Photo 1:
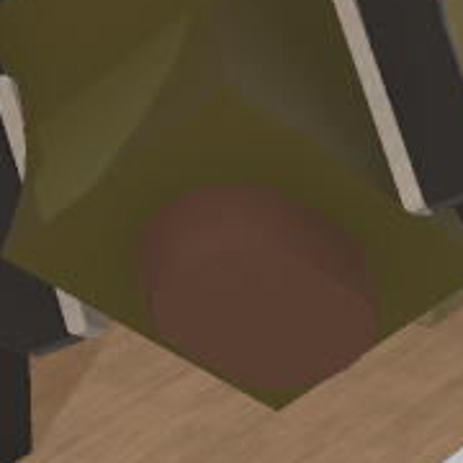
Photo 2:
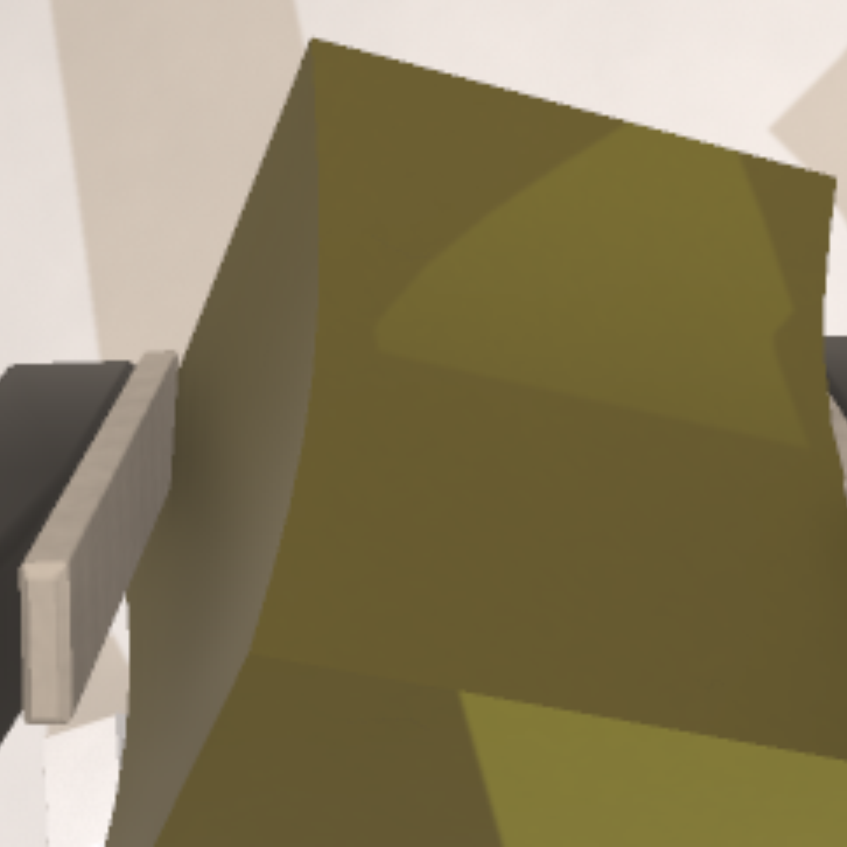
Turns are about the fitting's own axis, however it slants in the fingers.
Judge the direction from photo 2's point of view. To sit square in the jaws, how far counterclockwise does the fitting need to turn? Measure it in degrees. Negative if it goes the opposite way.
21.0
